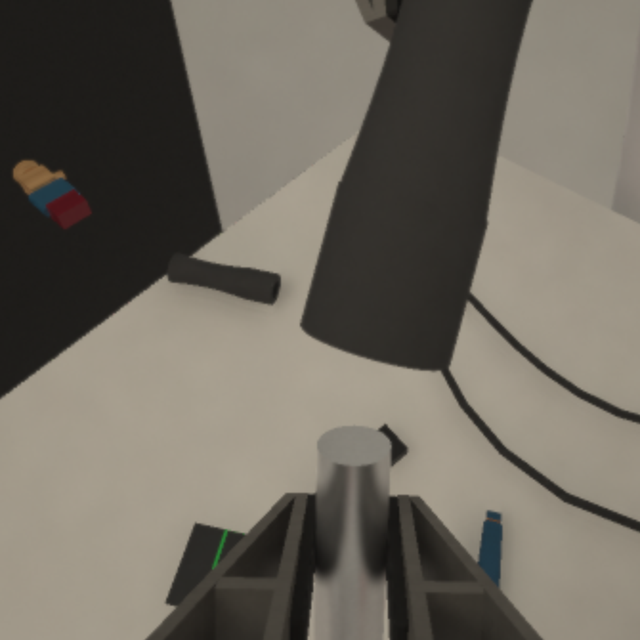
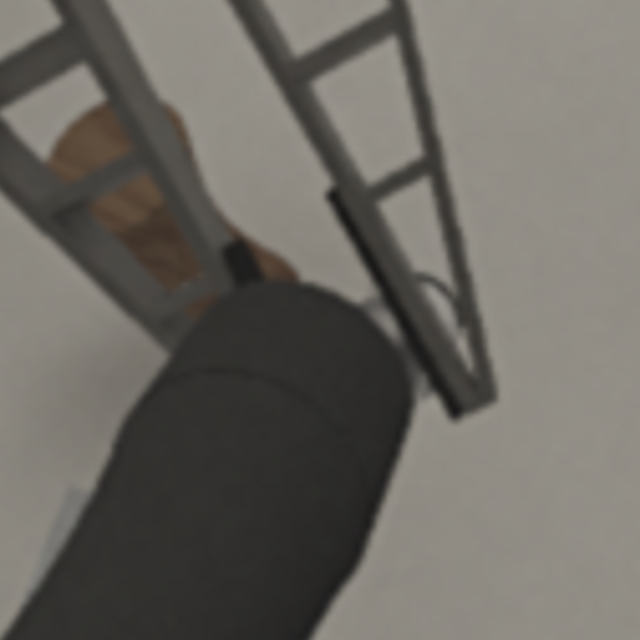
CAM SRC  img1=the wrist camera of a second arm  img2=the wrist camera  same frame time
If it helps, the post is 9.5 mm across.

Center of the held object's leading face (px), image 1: (374, 345)
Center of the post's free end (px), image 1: (354, 444)
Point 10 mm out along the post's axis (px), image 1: (356, 371)
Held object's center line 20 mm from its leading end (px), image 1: (418, 182)
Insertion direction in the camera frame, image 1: [-0.03, 0.98, 0.20]
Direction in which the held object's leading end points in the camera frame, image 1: [-0.26, 0.97, -0.02]
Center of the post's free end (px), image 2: (358, 398)
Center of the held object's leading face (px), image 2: (294, 390)
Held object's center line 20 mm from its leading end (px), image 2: (227, 514)
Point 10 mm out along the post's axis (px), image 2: (347, 414)
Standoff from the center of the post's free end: 15.1 mm
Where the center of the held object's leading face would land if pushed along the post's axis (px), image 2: (315, 368)
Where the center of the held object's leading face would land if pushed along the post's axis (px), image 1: (370, 461)

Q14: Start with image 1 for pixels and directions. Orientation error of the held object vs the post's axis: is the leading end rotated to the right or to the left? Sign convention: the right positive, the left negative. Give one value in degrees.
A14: -13

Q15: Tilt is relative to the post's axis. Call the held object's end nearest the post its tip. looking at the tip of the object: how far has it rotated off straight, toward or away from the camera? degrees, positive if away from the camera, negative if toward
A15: -12°

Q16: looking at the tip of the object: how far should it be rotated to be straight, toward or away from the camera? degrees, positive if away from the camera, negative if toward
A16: +12°

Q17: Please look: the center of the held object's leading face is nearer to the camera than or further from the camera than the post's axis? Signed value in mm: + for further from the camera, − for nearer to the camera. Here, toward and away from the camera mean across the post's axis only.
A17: -3.8
